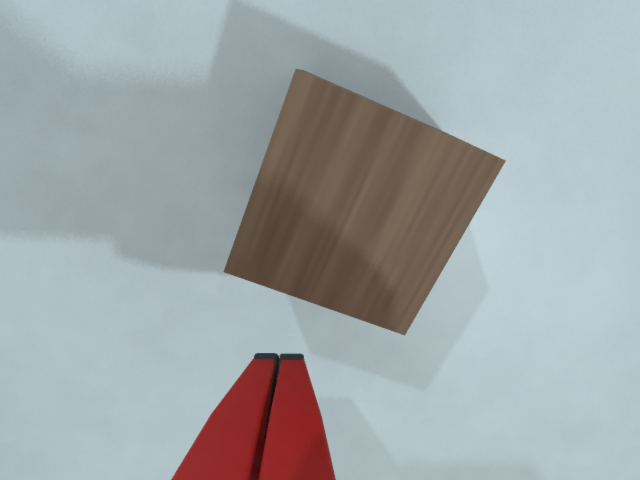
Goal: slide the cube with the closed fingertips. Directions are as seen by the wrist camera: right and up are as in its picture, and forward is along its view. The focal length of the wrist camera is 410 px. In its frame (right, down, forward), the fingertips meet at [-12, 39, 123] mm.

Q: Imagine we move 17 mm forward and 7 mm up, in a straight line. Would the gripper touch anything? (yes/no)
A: no
